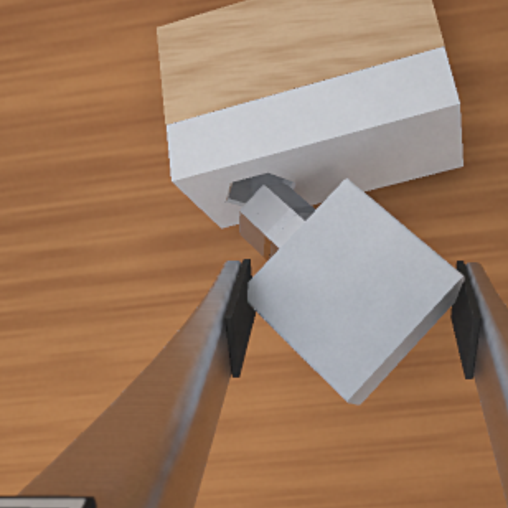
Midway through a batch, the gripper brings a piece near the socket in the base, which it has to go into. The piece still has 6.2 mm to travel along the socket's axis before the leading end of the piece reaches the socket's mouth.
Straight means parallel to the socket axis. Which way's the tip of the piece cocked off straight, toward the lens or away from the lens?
Away
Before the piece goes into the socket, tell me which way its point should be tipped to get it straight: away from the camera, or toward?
Toward
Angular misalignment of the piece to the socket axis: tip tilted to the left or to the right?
Left
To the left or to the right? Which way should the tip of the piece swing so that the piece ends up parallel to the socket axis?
Right
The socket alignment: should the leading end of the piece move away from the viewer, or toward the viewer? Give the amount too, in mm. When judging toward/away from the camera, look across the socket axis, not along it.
Away, 2.8 mm
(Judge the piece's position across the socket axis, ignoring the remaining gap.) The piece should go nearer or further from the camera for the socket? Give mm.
Further, 2.8 mm.
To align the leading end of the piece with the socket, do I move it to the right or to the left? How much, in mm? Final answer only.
Right, 0.4 mm
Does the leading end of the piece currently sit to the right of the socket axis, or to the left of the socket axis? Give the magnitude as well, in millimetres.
Left, 0.4 mm
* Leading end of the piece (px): (261, 207)
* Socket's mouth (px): (260, 192)
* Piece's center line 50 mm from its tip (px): (396, 331)
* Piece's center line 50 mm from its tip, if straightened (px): (288, 391)
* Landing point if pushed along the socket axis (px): (258, 187)
